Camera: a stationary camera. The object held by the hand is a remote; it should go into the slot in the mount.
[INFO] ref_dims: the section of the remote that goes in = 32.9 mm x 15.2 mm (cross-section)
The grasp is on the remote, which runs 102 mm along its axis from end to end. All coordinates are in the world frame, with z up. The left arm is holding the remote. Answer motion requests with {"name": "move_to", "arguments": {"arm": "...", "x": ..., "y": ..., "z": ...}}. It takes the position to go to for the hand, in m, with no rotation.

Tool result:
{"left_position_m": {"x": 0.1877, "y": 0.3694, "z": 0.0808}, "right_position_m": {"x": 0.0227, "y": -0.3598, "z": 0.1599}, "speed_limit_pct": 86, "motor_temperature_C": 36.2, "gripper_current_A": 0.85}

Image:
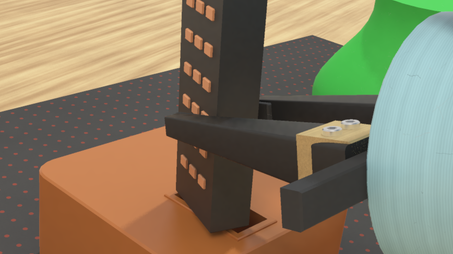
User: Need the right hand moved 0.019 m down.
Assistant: {"name": "move_to", "arguments": {"arm": "right", "x": 0.0227, "y": -0.3598, "z": 0.1409}}

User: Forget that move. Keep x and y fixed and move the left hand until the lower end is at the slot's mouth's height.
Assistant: {"name": "move_to", "arguments": {"arm": "left", "x": 0.1877, "y": 0.3694, "z": 0.0799}}

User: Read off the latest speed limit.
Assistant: 86%
